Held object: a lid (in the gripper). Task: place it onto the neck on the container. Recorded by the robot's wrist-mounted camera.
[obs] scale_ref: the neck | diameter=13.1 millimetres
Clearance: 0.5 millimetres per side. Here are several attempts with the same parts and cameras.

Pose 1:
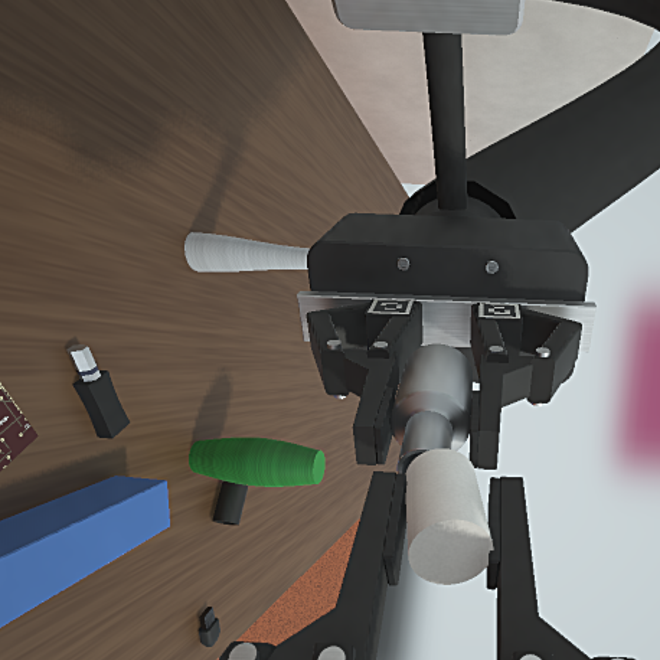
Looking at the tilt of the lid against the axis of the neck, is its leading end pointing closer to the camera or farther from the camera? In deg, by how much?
Farther, 5 degrees
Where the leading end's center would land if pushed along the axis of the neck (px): (441, 472)

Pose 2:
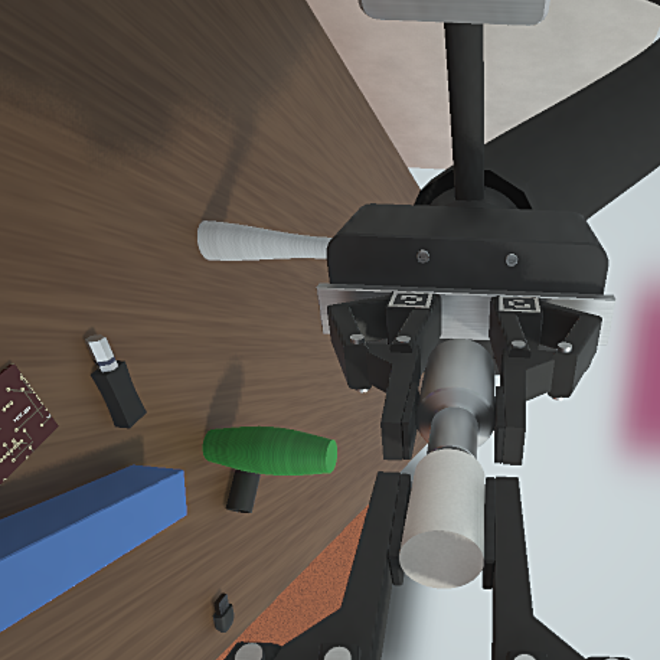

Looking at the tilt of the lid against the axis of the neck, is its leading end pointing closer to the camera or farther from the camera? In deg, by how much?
0 degrees
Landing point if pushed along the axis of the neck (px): (450, 466)

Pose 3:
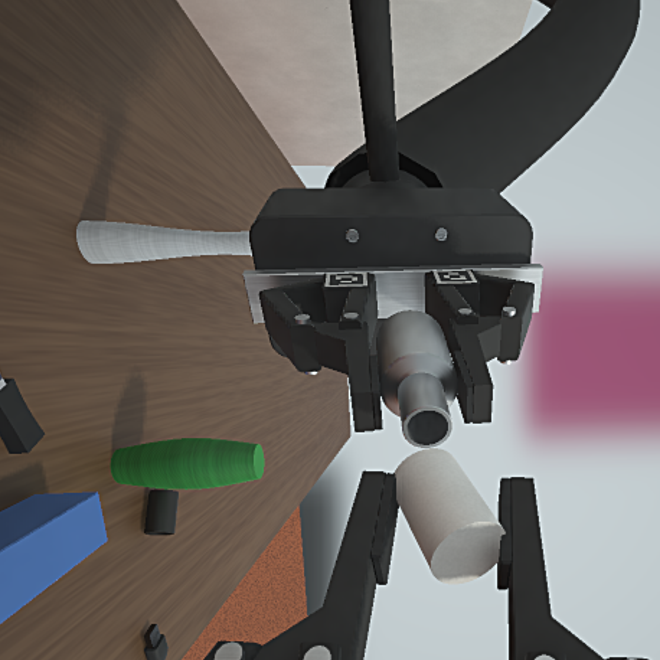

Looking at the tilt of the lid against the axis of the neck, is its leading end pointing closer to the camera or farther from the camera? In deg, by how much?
Closer, 2 degrees
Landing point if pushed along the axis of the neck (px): (420, 448)

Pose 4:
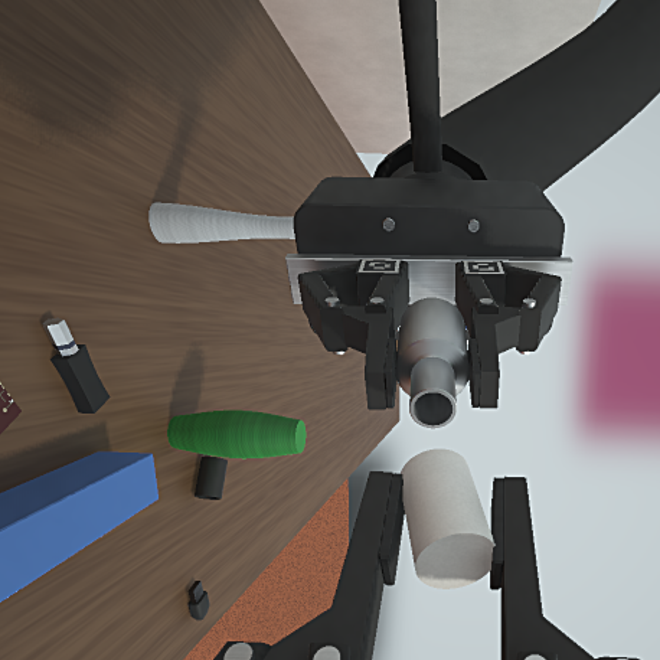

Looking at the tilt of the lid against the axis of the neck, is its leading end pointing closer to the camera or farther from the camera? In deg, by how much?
Closer, 2 degrees
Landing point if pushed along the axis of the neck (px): (434, 425)

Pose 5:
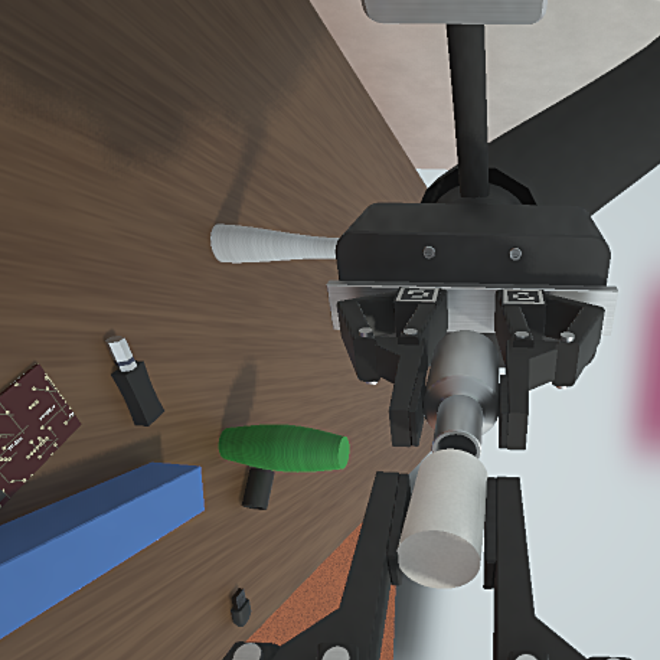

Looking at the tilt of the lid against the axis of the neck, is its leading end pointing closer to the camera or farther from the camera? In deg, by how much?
0 degrees
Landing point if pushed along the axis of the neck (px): (456, 451)

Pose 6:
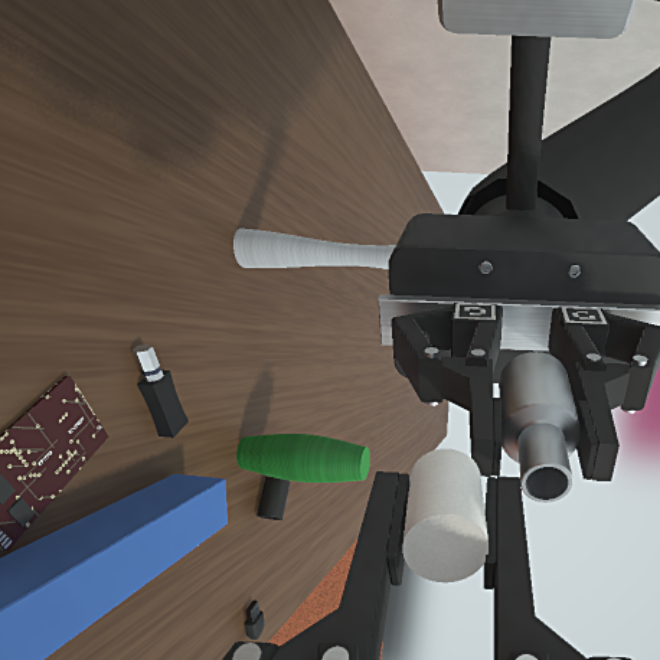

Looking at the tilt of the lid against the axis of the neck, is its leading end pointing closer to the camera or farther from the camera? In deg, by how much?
Farther, 8 degrees
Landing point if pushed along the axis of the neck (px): (446, 474)

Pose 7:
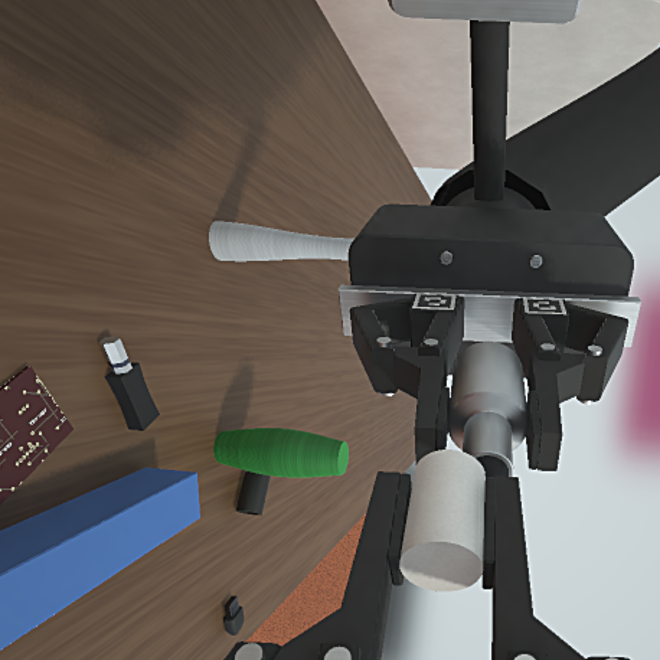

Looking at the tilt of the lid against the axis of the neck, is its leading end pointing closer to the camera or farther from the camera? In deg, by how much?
Closer, 6 degrees
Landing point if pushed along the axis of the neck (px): (450, 471)

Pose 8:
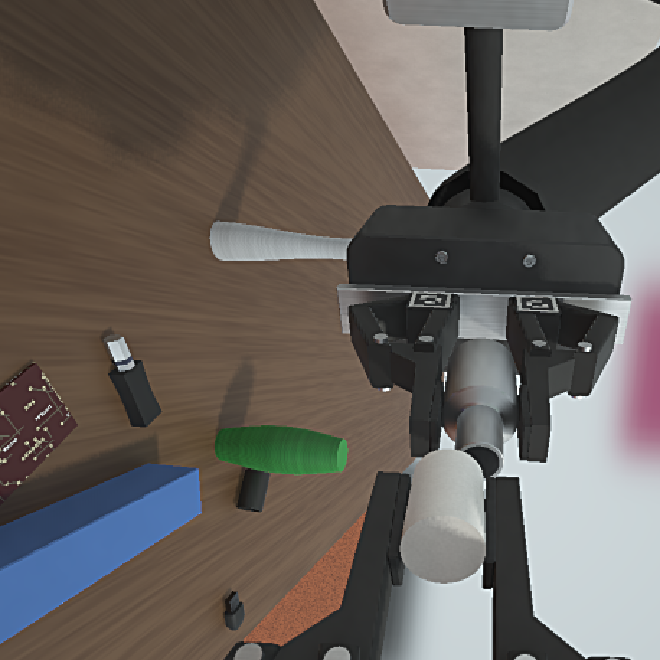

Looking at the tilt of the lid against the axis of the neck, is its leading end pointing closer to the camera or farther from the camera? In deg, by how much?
Farther, 7 degrees
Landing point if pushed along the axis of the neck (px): (450, 461)
